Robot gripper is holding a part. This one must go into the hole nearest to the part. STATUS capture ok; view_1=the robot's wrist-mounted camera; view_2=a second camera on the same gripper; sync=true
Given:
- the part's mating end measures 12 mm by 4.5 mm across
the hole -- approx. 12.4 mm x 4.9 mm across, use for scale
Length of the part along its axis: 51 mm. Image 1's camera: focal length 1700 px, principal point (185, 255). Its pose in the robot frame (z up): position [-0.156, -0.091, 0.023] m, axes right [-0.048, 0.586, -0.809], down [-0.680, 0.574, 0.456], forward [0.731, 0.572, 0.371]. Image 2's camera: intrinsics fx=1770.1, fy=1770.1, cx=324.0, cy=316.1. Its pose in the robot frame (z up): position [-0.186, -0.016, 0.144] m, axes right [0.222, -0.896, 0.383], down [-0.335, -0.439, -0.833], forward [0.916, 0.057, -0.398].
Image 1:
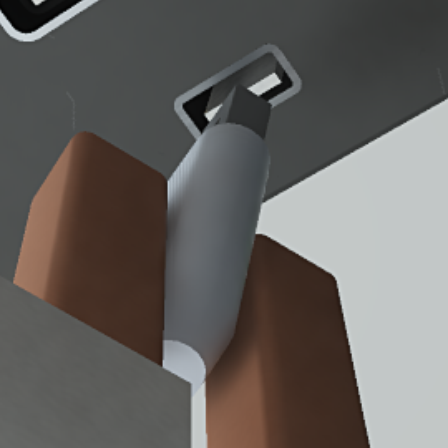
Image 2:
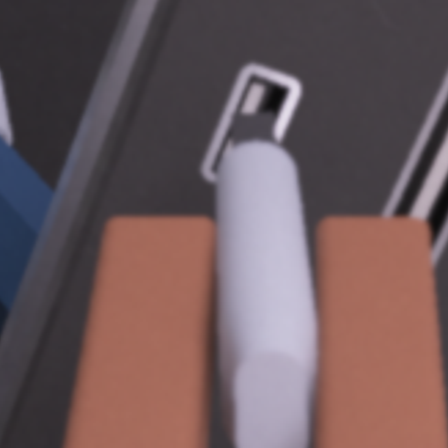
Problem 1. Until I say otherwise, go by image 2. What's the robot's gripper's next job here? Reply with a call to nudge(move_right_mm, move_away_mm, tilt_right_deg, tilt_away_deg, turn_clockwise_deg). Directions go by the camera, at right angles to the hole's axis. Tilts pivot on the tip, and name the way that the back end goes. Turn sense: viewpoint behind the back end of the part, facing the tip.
nudge(0.0, 0.2, 0, 0, 23)
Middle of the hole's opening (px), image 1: (237, 94)
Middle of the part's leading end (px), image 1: (225, 135)
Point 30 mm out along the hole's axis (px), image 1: (203, 215)
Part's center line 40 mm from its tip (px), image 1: (172, 326)
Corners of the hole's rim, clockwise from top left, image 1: (180, 104), (270, 50), (295, 84), (204, 138)
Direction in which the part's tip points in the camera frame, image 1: [0.13, -0.47, 0.87]
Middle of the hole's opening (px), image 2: (250, 129)
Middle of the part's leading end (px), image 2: (253, 166)
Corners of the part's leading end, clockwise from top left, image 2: (230, 112), (274, 110), (276, 218), (233, 220)
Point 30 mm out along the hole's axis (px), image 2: (258, 245)
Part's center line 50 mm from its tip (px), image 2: (271, 408)
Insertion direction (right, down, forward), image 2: [-0.06, -0.45, 0.89]
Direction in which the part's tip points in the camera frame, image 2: [-0.06, -0.45, 0.89]
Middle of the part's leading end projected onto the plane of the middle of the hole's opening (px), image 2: (250, 128)
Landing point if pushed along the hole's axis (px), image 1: (236, 95)

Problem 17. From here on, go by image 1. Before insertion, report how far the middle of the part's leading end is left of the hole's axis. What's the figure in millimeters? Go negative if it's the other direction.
0.1
